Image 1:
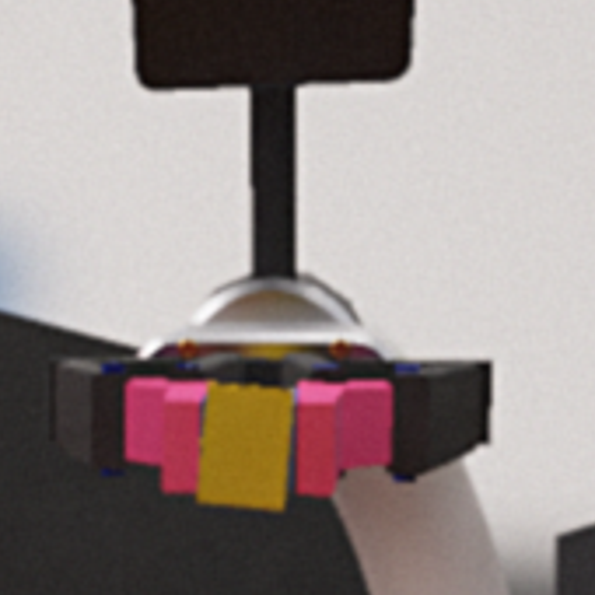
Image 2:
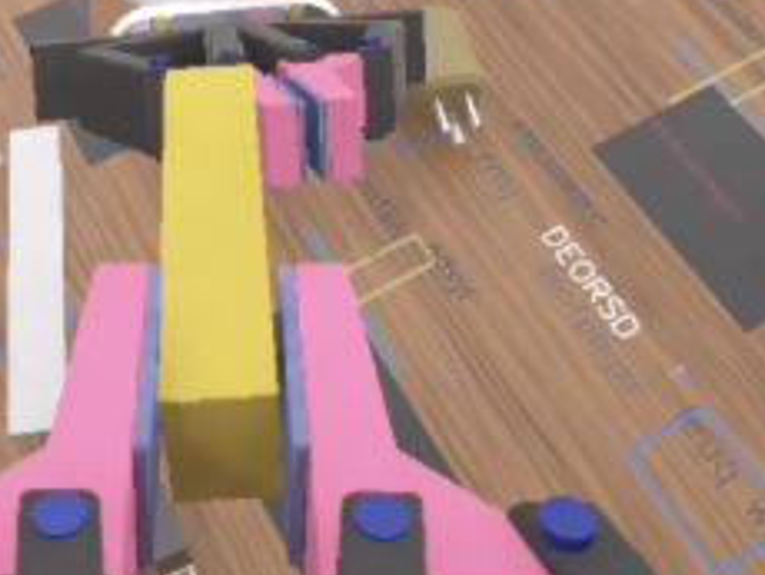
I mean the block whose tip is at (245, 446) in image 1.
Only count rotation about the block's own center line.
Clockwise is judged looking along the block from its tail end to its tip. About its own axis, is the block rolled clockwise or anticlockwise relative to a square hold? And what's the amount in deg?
4° anticlockwise
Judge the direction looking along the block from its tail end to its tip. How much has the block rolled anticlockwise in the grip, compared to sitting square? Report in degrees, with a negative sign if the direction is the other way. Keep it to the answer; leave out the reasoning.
4
